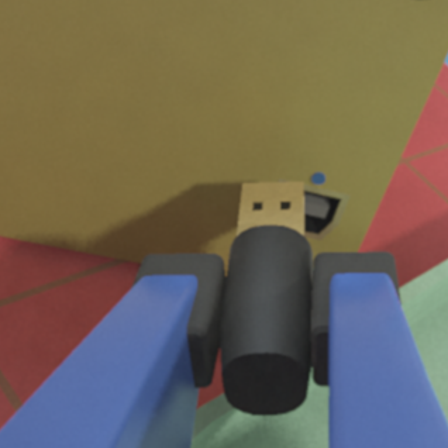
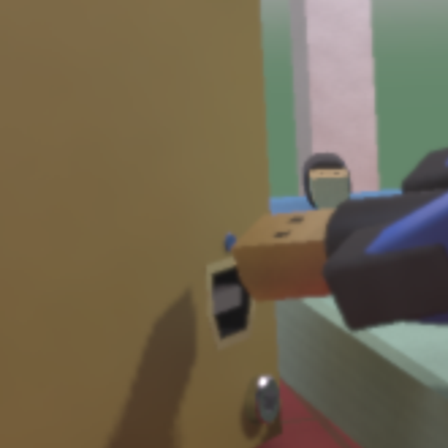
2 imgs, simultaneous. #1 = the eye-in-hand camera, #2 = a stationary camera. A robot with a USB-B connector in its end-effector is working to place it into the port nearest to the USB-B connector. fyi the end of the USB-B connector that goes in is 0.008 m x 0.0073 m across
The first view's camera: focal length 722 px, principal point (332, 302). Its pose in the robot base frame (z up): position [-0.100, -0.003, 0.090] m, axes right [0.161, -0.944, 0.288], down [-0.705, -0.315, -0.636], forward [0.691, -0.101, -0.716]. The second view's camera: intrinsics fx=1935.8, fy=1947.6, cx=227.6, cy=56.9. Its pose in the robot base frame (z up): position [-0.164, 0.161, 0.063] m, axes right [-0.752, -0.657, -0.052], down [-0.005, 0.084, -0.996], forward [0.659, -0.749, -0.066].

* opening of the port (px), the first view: (306, 211)
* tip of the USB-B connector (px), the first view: (274, 204)
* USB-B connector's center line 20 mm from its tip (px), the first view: (269, 302)
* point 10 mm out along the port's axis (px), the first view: (305, 259)
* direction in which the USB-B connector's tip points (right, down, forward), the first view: [-0.03, -0.67, 0.74]
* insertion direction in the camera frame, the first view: [-0.01, -0.75, 0.66]
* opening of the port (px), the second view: (231, 300)
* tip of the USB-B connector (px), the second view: (255, 260)
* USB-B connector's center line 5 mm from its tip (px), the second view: (293, 257)
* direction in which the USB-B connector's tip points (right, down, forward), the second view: [-0.84, 0.12, 0.53]
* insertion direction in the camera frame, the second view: [-0.86, 0.01, 0.52]
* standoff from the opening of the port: 6.9 mm
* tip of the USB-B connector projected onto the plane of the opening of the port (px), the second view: (202, 258)
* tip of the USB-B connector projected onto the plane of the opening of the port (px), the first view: (277, 172)
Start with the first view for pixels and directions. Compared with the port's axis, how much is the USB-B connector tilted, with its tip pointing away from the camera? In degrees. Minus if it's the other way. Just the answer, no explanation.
7
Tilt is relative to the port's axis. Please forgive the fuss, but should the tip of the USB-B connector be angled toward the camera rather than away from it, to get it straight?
Yes
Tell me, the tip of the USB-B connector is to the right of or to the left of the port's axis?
left
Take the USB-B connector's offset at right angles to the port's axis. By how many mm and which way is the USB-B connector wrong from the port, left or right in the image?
4.5 mm left
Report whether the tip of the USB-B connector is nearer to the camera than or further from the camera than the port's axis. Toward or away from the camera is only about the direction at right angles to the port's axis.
nearer
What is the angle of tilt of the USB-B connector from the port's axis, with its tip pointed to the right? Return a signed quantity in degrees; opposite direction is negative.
-1
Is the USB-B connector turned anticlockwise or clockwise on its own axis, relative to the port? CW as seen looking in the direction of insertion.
anticlockwise
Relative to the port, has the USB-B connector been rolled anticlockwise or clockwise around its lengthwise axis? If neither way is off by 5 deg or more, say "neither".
anticlockwise
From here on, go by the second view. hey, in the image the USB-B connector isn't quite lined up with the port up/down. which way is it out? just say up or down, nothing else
up
